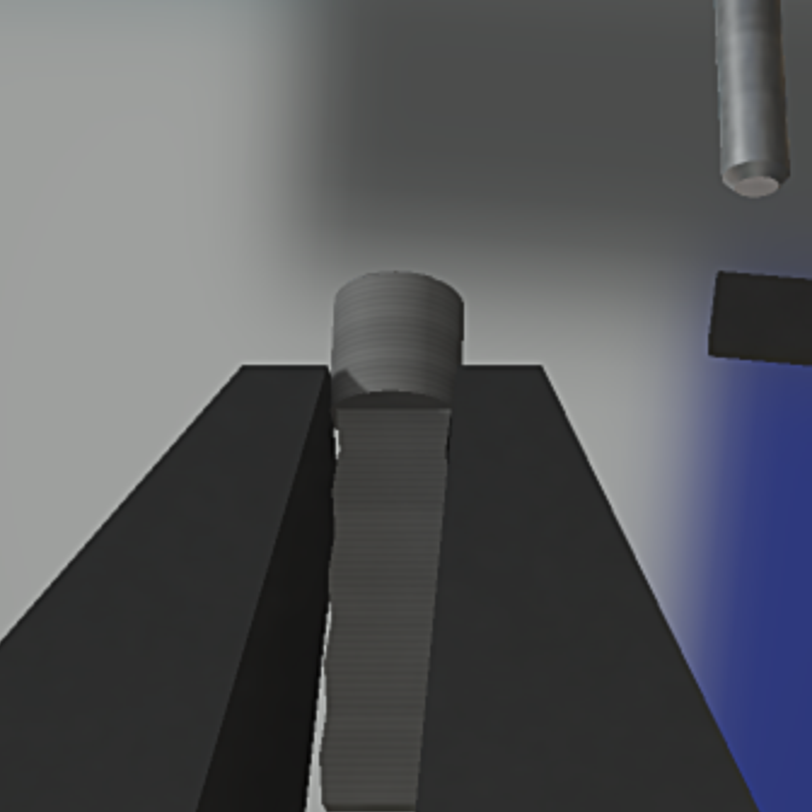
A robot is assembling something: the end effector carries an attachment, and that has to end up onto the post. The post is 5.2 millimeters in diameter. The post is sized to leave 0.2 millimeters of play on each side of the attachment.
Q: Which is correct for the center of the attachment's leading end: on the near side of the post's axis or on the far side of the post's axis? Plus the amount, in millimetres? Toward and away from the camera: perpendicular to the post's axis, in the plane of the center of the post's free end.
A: far side, 1.1 mm
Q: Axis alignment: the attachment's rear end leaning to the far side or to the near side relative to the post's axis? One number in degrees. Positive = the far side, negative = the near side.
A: -6
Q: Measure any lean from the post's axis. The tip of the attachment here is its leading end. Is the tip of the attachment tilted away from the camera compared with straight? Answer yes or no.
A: yes
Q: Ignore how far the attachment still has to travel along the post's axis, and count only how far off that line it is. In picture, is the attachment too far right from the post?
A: No
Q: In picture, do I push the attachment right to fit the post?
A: Yes
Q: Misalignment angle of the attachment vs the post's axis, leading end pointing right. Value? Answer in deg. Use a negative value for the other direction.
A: 0
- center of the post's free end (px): (756, 186)
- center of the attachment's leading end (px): (399, 301)
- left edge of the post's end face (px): (734, 187)
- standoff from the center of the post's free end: 8.5 mm
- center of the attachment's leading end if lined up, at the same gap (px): (761, 289)
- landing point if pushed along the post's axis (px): (401, 199)
